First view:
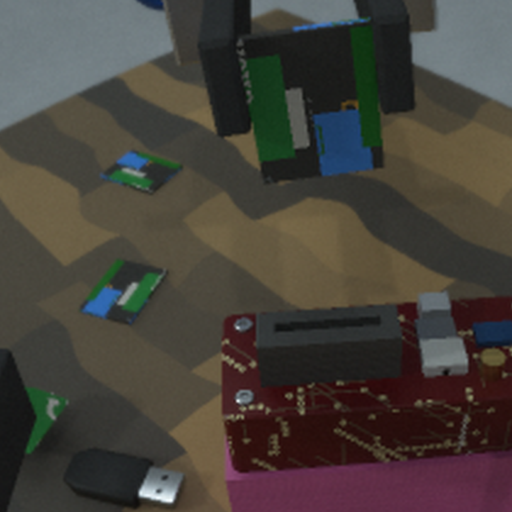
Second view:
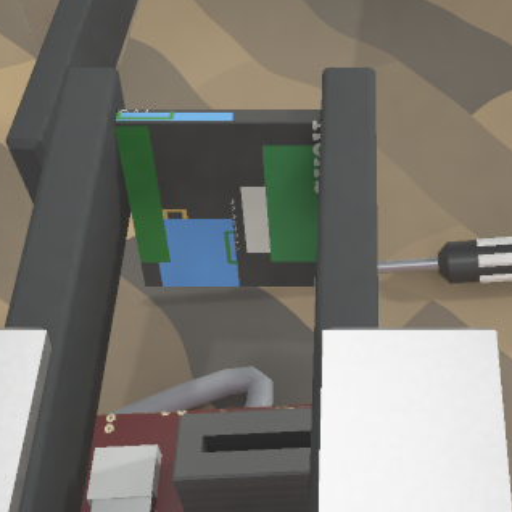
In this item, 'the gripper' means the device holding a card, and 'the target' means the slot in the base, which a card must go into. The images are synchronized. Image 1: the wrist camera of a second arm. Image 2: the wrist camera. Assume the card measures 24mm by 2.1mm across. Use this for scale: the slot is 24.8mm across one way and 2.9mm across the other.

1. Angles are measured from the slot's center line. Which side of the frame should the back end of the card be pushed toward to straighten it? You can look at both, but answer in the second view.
Left
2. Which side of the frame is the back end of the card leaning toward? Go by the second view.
Right
